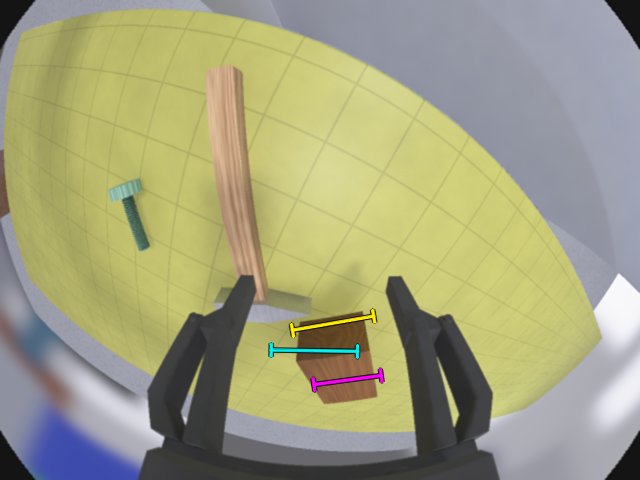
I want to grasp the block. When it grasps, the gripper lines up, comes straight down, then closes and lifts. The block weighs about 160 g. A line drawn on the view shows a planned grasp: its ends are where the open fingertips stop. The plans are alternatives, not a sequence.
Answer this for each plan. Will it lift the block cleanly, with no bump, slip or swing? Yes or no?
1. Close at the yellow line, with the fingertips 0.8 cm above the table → Yes
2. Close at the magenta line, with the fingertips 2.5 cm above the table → Yes
